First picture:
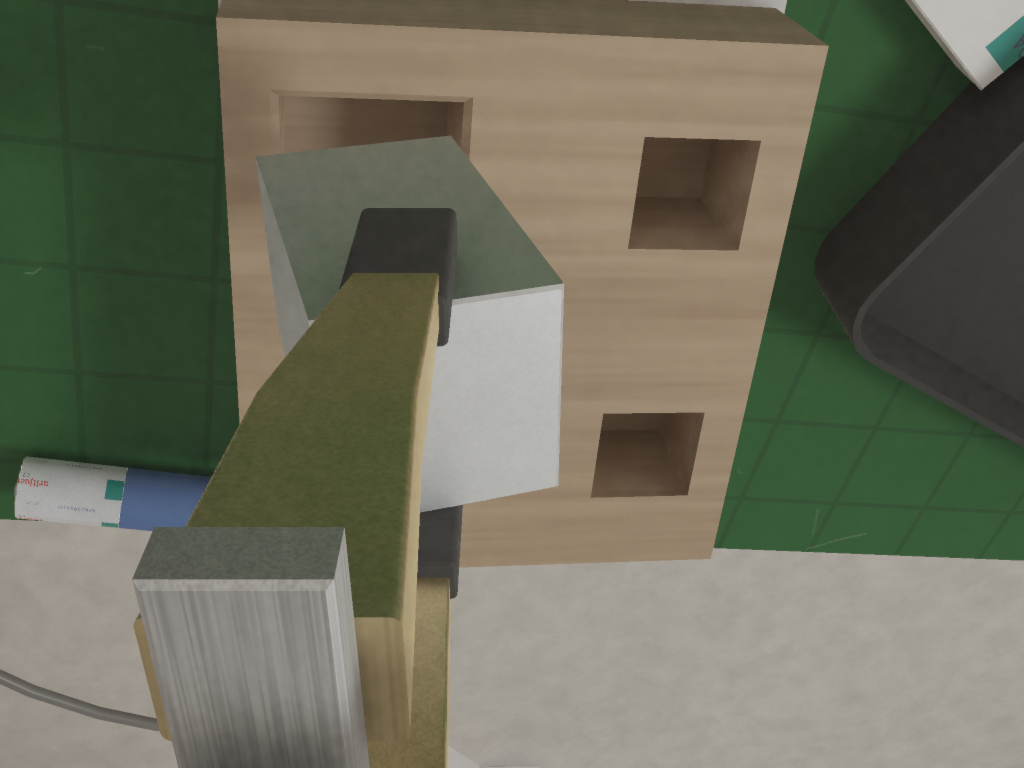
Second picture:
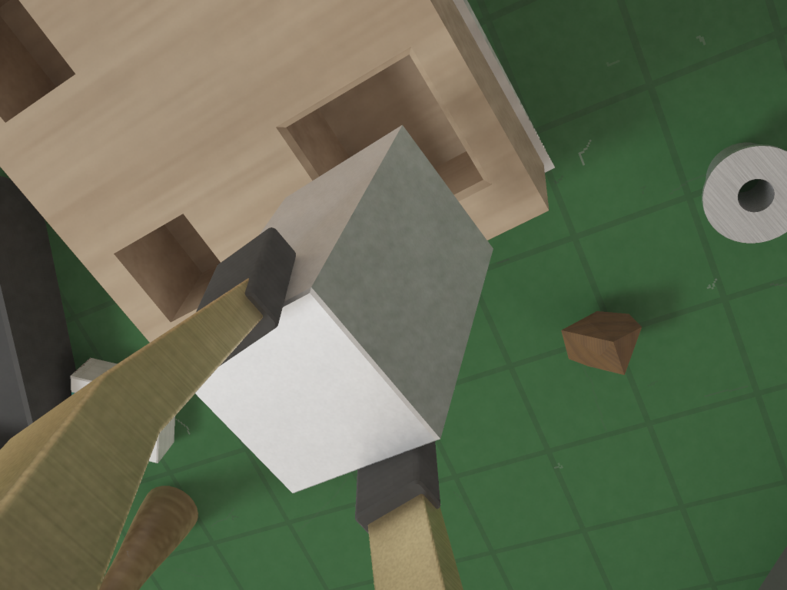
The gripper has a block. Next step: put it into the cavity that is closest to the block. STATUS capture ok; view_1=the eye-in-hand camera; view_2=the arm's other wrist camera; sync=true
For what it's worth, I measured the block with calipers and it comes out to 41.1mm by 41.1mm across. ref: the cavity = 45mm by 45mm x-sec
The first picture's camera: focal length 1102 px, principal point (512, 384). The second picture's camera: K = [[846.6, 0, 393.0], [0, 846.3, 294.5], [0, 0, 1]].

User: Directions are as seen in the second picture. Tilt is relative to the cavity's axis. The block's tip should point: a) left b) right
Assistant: a
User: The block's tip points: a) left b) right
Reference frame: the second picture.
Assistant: b
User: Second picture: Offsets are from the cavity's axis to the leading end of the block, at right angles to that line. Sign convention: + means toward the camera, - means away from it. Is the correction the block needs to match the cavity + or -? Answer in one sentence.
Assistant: The correction is +.
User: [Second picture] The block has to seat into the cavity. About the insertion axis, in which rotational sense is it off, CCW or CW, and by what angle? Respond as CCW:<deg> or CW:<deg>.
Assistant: CCW:4.7
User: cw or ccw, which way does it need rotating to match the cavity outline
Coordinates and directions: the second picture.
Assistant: cw
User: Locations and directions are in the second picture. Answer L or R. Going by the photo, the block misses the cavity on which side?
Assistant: R
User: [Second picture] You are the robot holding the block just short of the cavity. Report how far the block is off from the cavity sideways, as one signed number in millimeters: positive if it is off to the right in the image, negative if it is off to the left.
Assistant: +6.6 mm
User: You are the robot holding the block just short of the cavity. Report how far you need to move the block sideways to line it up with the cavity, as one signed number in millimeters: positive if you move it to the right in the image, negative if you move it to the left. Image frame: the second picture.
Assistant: -6.6 mm
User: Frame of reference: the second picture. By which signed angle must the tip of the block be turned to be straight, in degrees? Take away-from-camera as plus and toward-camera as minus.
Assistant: +7.2°
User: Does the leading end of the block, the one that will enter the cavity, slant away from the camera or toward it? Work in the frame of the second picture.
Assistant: toward
